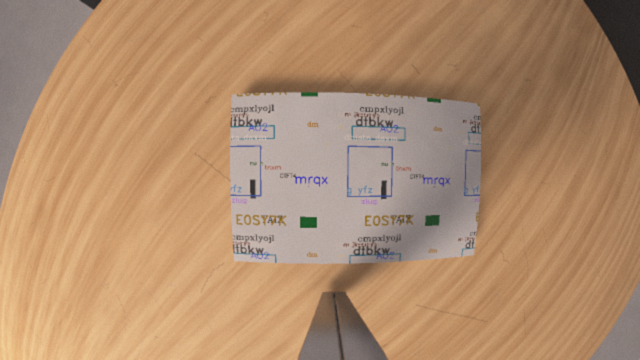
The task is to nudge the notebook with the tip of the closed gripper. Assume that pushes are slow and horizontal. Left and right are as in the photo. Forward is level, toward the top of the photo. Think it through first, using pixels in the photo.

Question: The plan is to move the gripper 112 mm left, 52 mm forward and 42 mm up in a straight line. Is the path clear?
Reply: Path of the gripper's tip: [333, 295] to [104, 216]
Height above the table: 4 mm to 46 mm
Nothing is in the way.
Answer: Yes.
